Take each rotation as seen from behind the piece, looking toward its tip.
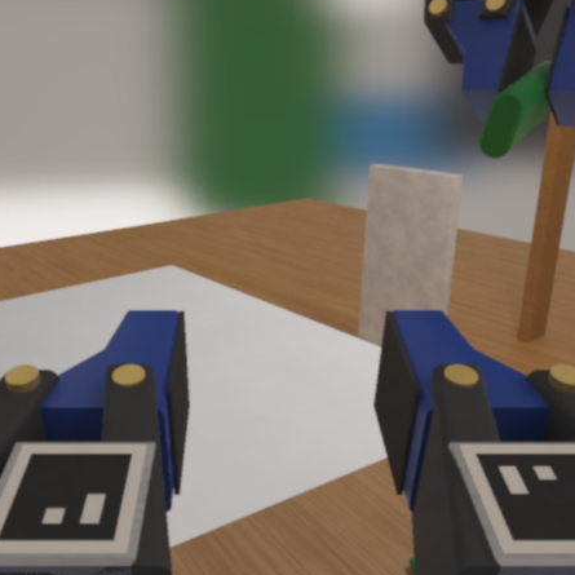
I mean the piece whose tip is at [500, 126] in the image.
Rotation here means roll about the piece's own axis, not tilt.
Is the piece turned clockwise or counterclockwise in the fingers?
Counterclockwise
